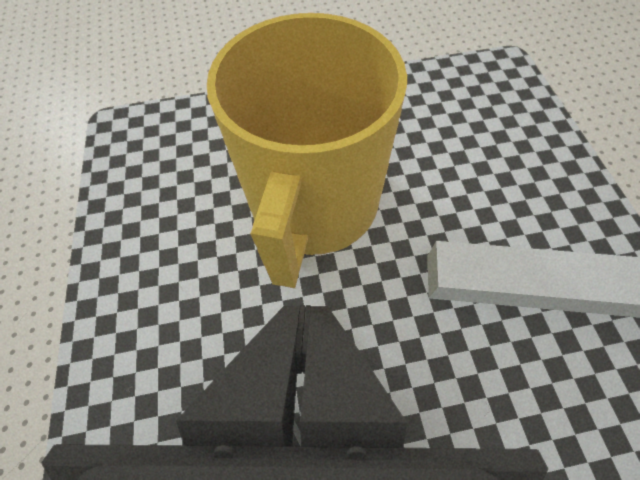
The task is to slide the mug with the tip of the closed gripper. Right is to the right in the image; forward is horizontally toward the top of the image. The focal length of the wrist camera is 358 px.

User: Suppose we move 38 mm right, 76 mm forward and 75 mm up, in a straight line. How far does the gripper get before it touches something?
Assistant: About 65 mm

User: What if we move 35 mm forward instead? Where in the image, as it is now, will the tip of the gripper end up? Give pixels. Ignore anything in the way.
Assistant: (307, 243)

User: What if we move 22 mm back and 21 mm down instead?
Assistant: (307, 372)

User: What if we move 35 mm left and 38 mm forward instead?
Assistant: (237, 238)

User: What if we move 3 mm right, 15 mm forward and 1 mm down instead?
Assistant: (313, 283)

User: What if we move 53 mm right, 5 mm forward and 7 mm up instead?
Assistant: (428, 299)

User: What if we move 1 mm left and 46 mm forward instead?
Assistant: (306, 223)
